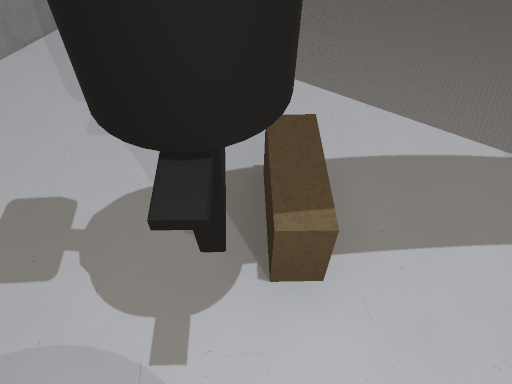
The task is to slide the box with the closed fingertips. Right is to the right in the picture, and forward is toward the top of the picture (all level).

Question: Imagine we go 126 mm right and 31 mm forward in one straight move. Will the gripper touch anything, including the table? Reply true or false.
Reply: true
